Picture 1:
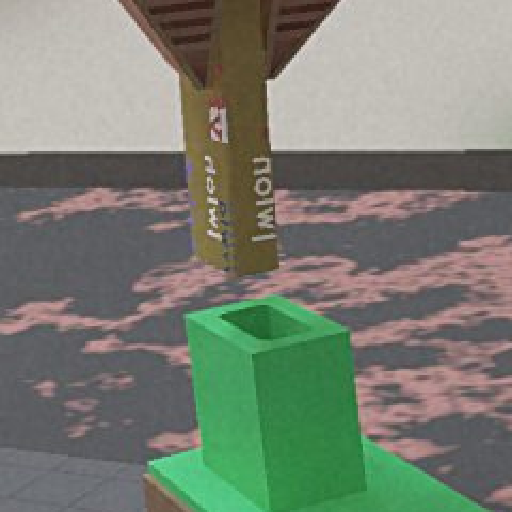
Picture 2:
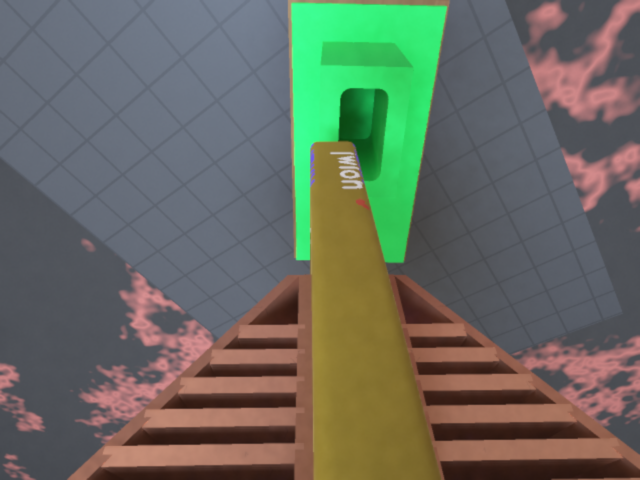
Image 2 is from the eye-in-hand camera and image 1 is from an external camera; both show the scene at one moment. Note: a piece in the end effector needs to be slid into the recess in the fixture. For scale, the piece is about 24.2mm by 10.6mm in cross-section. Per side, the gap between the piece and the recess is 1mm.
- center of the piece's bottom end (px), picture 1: (235,262)
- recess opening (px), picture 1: (264,322)
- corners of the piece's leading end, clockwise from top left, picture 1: (193,256), (233,249), (279,269), (236,277)
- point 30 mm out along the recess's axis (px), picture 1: (249,190)
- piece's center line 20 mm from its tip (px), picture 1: (228,170)
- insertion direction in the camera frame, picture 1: [0.13, 0.97, 0.21]
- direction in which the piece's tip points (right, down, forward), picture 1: [0.09, 0.98, 0.19]
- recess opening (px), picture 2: (361,137)
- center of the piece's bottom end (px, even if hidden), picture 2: (331,187)
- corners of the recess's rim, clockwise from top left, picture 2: (340,87), (390,88), (379,181), (336,180)
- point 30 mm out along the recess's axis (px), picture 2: (370,188)
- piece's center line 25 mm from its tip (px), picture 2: (337,245)
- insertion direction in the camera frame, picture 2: [0.02, -0.57, 0.82]
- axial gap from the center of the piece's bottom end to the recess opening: 16.7 mm
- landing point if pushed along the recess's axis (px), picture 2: (331,160)
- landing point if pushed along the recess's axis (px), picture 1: (244,337)
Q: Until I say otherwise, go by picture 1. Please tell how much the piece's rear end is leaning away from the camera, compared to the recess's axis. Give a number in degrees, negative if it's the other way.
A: 1
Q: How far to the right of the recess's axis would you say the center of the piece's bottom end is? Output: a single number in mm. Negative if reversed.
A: -4.8
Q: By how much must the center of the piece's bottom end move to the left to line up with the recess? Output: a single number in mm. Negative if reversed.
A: -4.8
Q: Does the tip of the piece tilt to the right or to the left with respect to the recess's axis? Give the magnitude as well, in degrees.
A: 2 deg left
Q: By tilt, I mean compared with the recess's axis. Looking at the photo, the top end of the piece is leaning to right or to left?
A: right
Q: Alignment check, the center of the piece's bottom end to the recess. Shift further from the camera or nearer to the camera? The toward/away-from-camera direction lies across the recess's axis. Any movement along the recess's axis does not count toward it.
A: further
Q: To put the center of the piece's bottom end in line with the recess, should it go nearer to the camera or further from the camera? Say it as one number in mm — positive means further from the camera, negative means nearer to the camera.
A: 9.4
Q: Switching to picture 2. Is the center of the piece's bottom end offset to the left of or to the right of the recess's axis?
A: left
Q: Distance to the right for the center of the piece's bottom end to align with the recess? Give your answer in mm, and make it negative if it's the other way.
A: 8.8
